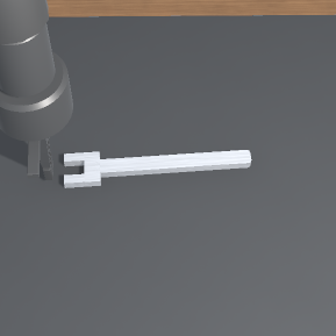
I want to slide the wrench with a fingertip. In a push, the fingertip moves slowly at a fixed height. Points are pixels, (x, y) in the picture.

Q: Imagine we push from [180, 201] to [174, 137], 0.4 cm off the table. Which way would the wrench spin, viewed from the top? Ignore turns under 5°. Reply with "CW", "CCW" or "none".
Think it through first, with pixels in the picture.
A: In the picture, it goes mostly up.
The center of mass is at [149, 165].
The push's line passes right of the center of mass.
Pushing up, right of the center of mass, turns it counterclockwise.
Answer: CCW
